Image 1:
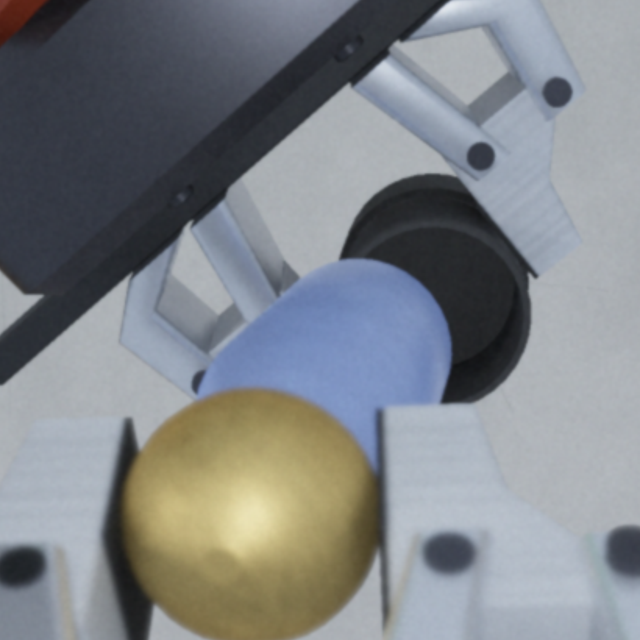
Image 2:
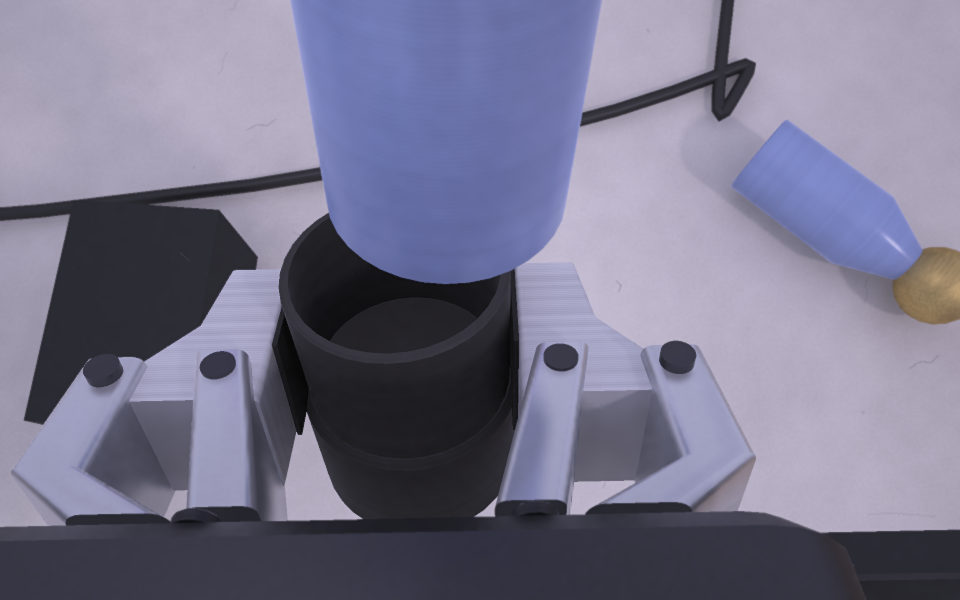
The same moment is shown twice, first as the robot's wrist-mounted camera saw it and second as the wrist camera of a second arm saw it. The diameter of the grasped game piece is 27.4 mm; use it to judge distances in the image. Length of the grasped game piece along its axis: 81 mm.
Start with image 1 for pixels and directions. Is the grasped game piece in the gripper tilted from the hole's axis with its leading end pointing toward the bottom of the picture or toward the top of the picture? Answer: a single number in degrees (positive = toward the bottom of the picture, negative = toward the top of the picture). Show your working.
Leading end at [359, 350]
50 mm back along its center line: [292, 454]
If it were straight, that would be at [335, 466]
The difference has a component of 11.1 px toward the top of the picture
At about 8.57 px/mm, that's 11.1 / 8.57 = 1.3 mm
Its tail end leans asin(1.3 / 50) = 1° that way, so its leading end points toward the bottom of the picture
So: 1

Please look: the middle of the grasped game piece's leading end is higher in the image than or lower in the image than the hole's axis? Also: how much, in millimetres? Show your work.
Leading end at [359, 350], hole at [432, 318]
Gap along the axis ≈ 19.7 mm
Pushed straight in, it lands at [366, 319]
Its miss has a component of 1.9 px toward the bottom of the picture
Scale that way ≈ 5.99 px/mm
Offset = 1.9 / 5.99 = 0.3 mm
So: lower, 0.3 mm

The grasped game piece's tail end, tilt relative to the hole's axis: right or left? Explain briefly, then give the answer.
Leading end at [359, 350]
50 mm back along its center line: [292, 454]
If it were straight, that would be at [335, 466]
The difference has a component of 42.1 px left
At about 9.09 px/mm, that's 42.1 / 9.09 = 4.6 mm
Its tail end leans asin(4.6 / 50) = 5° that way, so its leading end points right
So: left

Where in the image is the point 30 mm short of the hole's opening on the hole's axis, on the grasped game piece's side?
[432, 367]

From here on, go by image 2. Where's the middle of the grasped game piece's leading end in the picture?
[447, 191]

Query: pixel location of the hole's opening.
[394, 268]

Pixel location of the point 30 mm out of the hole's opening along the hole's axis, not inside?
[366, 83]

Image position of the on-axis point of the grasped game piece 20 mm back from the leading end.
[446, 43]

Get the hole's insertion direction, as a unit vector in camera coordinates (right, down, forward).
[0.02, 0.65, 0.76]

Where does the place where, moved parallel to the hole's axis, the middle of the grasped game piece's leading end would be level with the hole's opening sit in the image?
[454, 303]
